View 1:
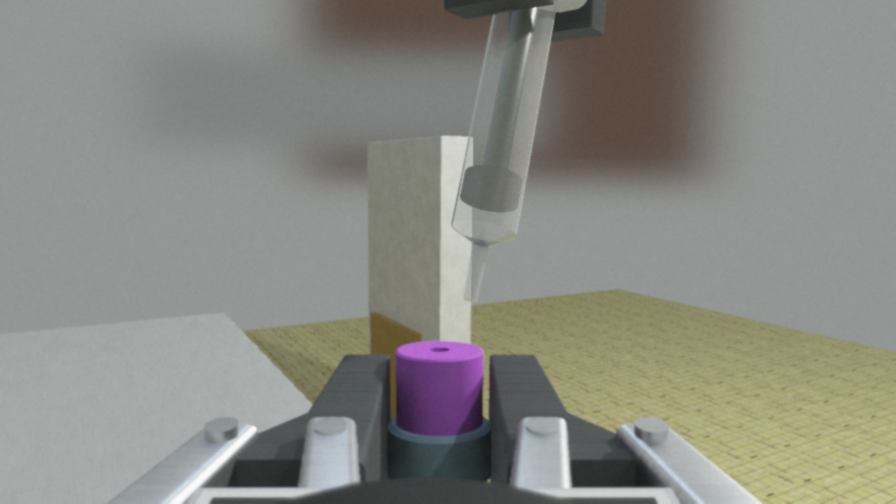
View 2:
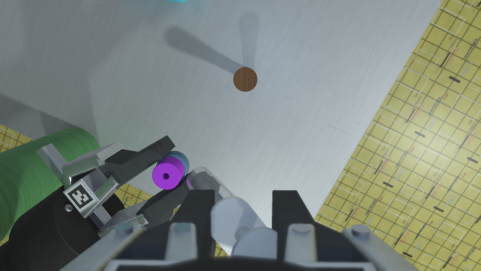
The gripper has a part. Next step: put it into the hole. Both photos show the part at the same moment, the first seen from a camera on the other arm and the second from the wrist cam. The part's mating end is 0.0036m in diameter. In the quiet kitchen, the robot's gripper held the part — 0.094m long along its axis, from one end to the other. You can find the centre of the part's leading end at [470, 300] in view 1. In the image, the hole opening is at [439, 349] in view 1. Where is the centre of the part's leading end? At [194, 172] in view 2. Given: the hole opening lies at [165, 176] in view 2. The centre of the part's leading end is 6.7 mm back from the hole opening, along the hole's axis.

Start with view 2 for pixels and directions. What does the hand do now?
Swing the part's back end 21° to the left, pivoting on its tip. Move the part 1.8 cm to the left and 0.5 cm toward the bottom of the picture. Then push it straight in.
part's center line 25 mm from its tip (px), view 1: [490, 190]
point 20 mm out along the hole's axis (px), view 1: [439, 241]
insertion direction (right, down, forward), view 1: [0.00, 1.00, 0.07]
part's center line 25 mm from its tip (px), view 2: [205, 185]
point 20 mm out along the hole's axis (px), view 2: [156, 188]
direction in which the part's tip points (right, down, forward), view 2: [-0.33, -0.16, 0.93]
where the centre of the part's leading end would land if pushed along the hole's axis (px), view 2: [196, 168]
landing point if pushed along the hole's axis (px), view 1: [470, 331]
